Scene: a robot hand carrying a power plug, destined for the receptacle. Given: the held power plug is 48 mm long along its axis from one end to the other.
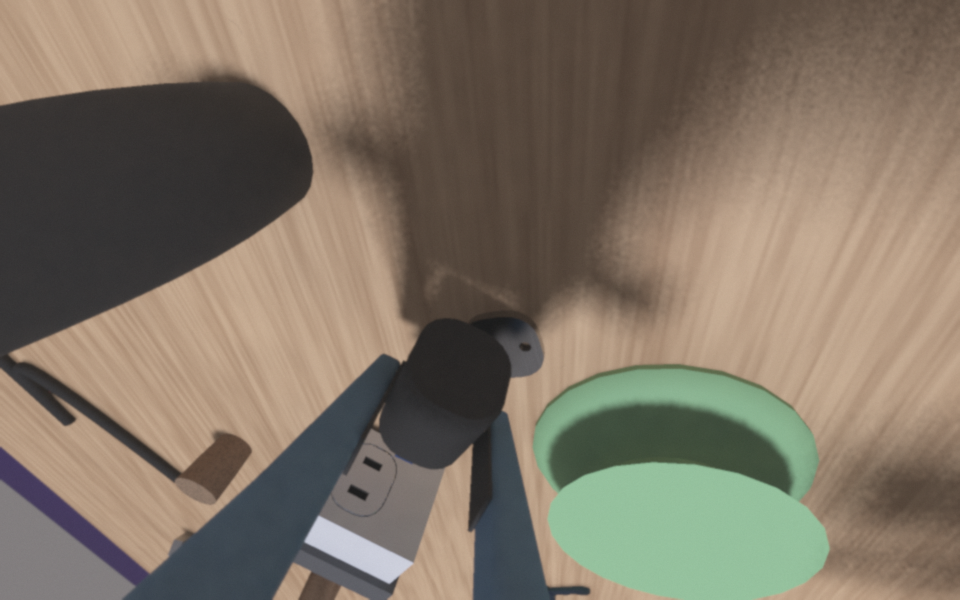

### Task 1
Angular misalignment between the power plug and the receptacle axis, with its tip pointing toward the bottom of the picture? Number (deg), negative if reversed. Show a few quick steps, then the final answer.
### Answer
Tip at x=411, y=441
30 mm back along its center line: x=440, y=398
If it were straight, that would be at x=445, y=392
The difference has a component of 6.9 px toward the bottom of the picture
At about 2.93 px/mm, that's 6.9 / 2.93 = 2.4 mm
Its tail end leans asin(2.4 / 30) = 5° that way, so its tip points toward the top of the picture
=> -5

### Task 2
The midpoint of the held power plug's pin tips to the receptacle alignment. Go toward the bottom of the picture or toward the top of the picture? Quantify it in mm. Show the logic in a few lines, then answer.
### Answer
Tip at x=411, y=441, receptacle at x=365, y=477
Gap along the axis ≈ 44.2 mm
Pushed straight in, it lands at x=374, y=492
Its miss has a component of 13.1 px toward the bottom of the picture
Scale that way ≈ 2.57 px/mm
Offset = 13.1 / 2.57 = 5.1 mm
=> 5.1 mm up

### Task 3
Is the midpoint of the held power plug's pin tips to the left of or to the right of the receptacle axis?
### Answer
Right

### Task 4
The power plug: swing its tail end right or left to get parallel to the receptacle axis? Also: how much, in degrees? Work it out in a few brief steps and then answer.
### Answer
Tip at x=411, y=441
30 mm back along its center line: x=440, y=398
If it were straight, that would be at x=445, y=392
The difference has a component of 4.6 px left
At about 3.34 px/mm, that's 4.6 / 3.34 = 1.4 mm
Its tail end leans asin(1.4 / 30) = 3° that way, so its tip points right
=> 3° right

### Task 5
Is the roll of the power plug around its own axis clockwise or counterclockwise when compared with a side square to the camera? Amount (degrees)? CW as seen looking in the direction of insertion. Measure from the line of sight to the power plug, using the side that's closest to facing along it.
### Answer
11° counterclockwise
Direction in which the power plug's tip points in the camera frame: [-0.39, 0.65, 0.65]
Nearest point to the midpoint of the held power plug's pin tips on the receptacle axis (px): x=399, y=424
